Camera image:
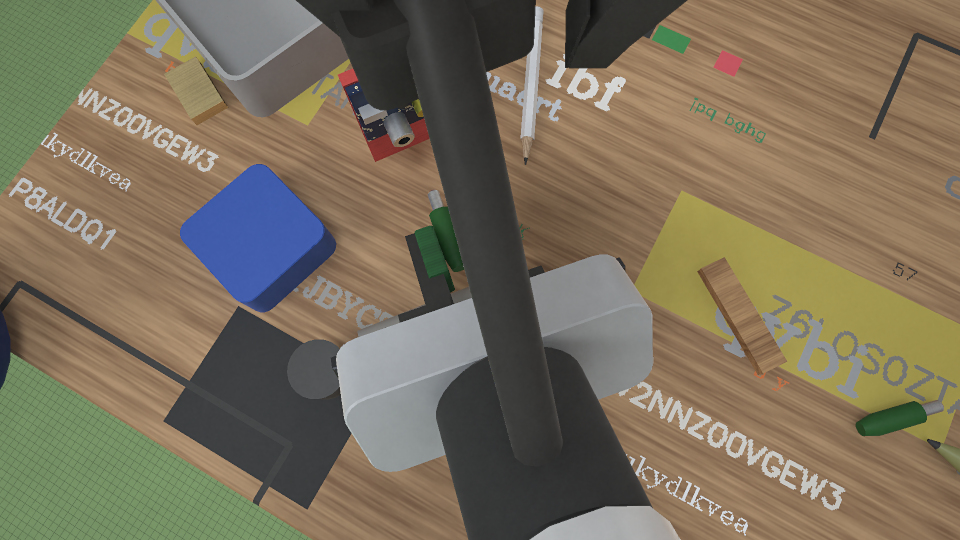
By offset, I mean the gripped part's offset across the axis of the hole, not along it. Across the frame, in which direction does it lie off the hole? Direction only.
right
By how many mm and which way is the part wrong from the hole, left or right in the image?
2 mm right
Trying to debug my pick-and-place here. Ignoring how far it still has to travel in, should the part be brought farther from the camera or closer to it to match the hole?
Closer
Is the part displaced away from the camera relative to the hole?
Yes
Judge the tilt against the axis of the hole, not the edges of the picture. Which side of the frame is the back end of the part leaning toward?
Left
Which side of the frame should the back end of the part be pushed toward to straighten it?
Right
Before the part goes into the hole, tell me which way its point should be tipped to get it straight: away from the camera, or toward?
Toward
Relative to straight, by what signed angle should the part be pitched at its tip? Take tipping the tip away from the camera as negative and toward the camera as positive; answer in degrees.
+6°
